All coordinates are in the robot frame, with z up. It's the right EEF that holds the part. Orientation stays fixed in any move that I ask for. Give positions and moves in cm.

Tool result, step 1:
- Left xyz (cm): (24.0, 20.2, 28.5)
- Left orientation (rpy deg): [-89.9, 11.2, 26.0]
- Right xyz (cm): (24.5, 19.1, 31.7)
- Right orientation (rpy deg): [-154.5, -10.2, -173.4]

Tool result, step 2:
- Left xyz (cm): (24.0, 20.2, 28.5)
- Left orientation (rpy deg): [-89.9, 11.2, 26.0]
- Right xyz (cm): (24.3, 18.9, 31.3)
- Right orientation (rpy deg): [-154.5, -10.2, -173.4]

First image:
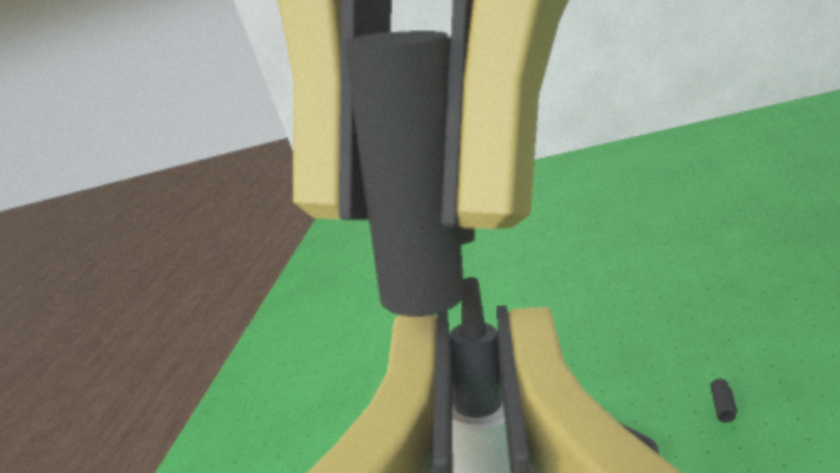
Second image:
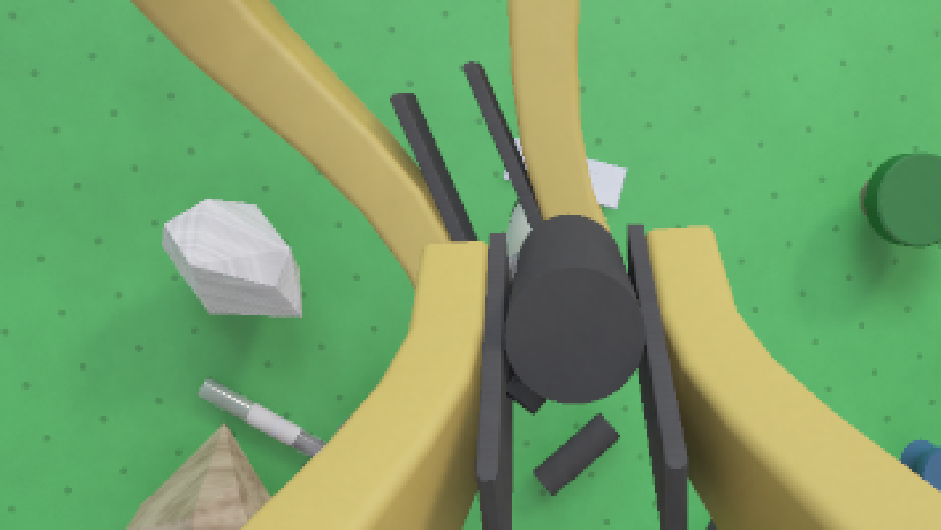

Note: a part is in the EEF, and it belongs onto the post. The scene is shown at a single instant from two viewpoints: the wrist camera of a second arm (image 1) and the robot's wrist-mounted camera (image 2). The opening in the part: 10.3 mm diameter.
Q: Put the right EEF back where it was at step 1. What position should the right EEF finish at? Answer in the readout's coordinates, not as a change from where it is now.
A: (24.5, 19.1, 31.7)
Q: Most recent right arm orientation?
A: [-154.5, -10.2, -173.4]
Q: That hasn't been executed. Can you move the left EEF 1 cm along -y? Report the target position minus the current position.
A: (0.0, -1.0, 0.0)
